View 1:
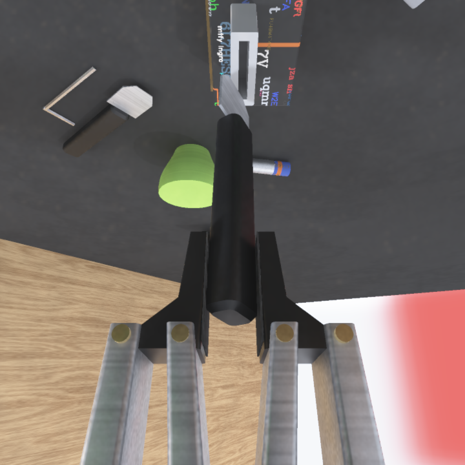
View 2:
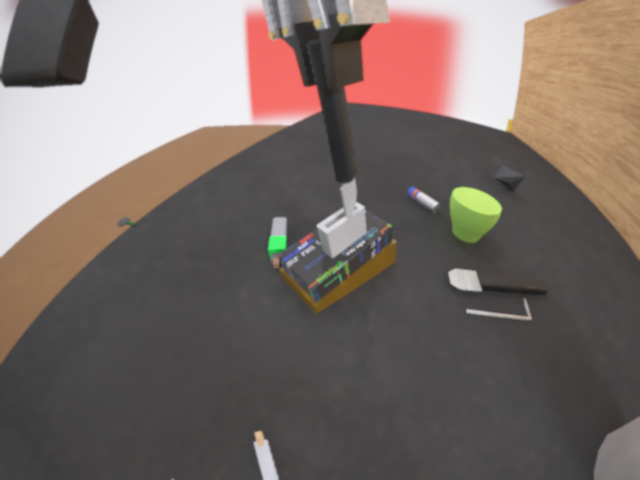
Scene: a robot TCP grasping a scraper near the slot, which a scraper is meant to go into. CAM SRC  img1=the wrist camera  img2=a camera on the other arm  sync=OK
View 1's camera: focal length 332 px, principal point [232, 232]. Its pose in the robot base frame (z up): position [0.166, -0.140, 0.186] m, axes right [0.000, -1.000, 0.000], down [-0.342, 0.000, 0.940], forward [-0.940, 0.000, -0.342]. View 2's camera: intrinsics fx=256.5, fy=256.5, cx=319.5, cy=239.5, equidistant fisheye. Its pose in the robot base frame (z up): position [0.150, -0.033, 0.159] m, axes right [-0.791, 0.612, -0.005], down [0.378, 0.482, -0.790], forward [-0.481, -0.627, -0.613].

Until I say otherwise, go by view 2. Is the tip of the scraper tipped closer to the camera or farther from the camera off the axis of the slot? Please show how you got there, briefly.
If it were straight, the scraper would be seen about 50° from end-on
It's seen about 48° from end-on
Its tail end leans 50 - 48 = 2° closer to the camera, so its tip points farther from the camera
=> Farther

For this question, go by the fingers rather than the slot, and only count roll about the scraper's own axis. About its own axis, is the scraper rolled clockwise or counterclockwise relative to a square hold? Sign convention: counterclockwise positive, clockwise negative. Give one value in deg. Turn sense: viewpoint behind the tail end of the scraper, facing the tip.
30

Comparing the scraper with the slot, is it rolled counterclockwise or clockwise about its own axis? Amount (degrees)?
30° counterclockwise

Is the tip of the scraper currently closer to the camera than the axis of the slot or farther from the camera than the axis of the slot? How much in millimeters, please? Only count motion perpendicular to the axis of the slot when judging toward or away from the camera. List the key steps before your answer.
View 2: tip at [352, 212], slot at [341, 216]
View 1: tip at [235, 87], slot at [243, 72]
Let g be the gap along the axis, d the offset away from view 2's camera, and s the offset to the right in view 2
s ≈ 8.3 mm
In view 2 it looks 1.4 mm out along the axis: 0.76 g + 0.65 d - 0.02 s = 1.4
In view 1 it looks -4.0 mm across the axis (right is positive): 0.76 d - 0.65 s = -4.0
Solving: g = 0.5 mm, d = 1.8 mm
=> 1.8 mm farther
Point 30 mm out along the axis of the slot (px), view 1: [244, 113]
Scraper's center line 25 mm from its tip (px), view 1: [235, 120]
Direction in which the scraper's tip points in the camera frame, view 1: [0.02, -0.82, 0.57]
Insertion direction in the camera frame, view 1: [0.00, -0.84, 0.54]
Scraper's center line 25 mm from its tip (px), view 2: [348, 183]
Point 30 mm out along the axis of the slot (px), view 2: [335, 180]
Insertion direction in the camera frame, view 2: [0.18, 0.69, 0.70]
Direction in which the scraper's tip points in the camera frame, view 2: [0.20, 0.66, 0.72]
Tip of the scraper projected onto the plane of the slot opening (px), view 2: [352, 212]
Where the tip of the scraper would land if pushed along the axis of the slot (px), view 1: [235, 87]

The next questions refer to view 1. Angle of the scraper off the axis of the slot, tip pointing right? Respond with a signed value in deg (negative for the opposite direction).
1
